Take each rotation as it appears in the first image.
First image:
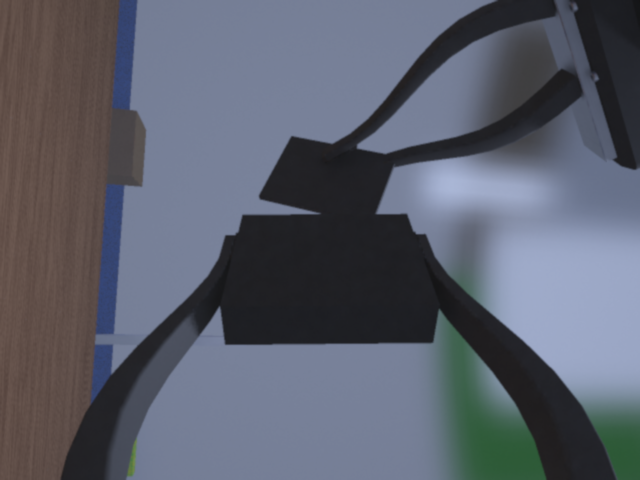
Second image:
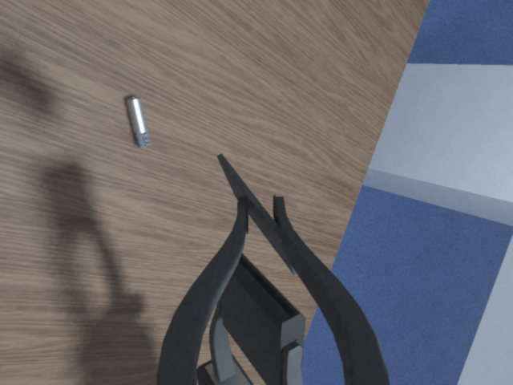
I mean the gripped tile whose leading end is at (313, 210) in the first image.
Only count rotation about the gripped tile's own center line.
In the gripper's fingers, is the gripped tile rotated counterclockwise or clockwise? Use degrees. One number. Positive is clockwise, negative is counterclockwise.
32
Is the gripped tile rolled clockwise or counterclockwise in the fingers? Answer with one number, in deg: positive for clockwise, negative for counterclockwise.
32
